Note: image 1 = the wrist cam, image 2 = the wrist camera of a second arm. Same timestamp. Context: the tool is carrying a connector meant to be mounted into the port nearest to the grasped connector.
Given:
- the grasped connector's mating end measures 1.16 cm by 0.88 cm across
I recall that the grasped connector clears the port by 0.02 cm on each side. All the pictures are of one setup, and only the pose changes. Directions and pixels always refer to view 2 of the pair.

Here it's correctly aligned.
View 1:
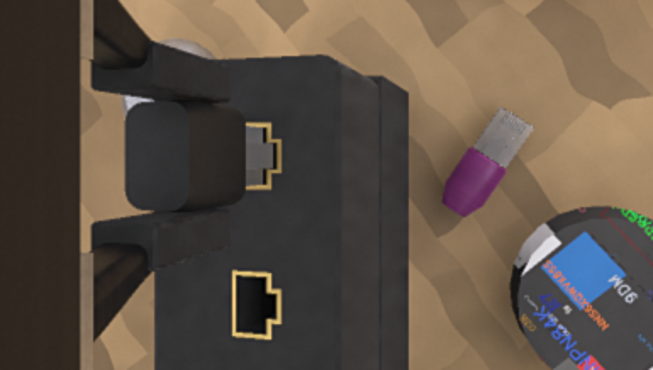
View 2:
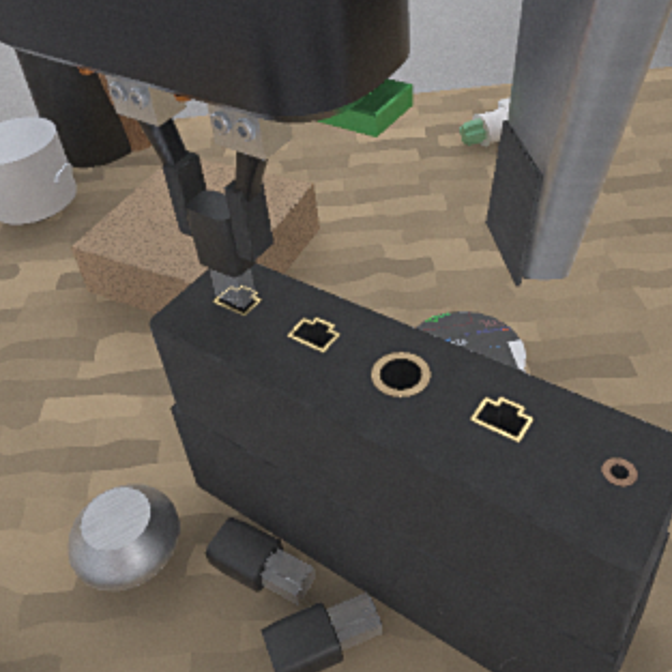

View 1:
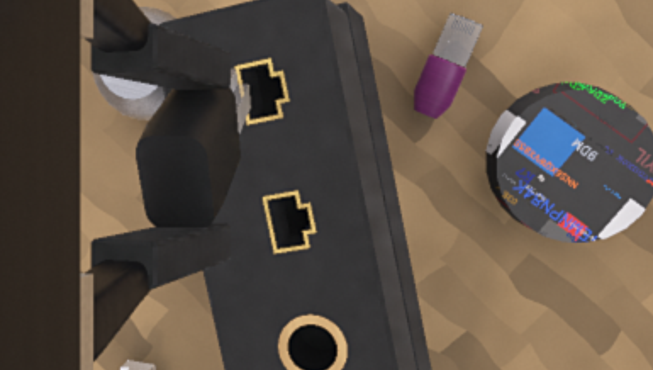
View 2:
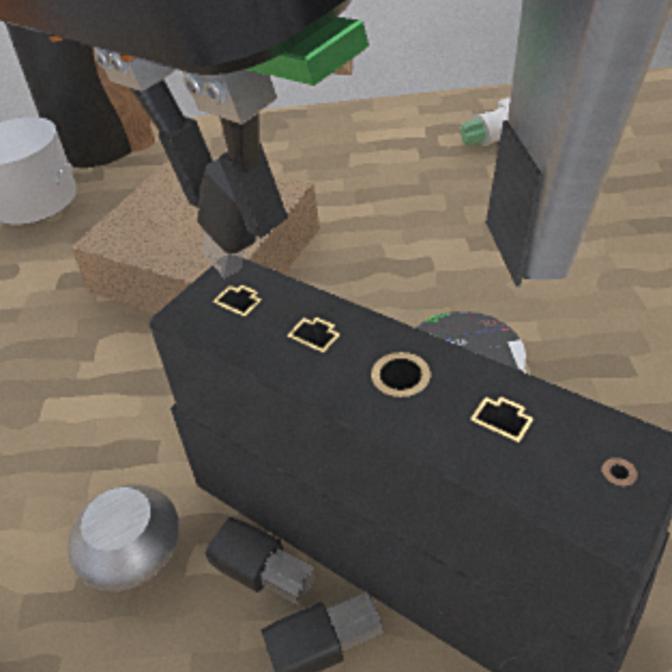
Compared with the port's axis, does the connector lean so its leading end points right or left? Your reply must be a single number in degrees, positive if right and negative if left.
-14
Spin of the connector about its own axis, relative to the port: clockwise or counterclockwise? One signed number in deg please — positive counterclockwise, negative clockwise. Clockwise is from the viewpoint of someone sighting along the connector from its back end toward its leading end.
-12
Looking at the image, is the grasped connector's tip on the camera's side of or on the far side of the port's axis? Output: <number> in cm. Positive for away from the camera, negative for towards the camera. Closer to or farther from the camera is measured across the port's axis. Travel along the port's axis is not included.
-0.16
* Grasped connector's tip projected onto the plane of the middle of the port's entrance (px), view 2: (231, 305)
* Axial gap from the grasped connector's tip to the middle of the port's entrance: 1.88 cm
